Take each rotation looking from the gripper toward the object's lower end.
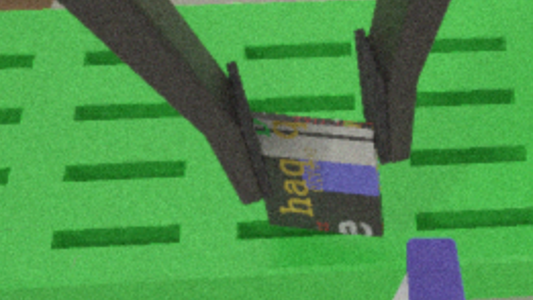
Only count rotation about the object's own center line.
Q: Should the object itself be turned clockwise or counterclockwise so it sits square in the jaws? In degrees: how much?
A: 27° counterclockwise
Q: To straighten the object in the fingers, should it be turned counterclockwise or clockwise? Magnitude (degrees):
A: 27° counterclockwise
